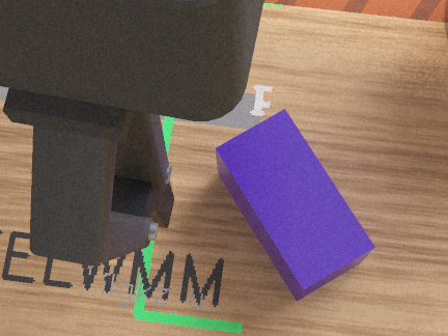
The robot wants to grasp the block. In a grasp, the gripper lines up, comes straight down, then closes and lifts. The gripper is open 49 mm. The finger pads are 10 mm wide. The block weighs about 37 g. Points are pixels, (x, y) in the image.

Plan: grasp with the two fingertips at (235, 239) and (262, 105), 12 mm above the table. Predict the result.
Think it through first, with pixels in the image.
Way in: clear.
The fingers overlap it by 16 mm from their tips.
They meet a corner or a slope.
That's too steep for friction to hold.
Answer: It slips out as the fingers close.
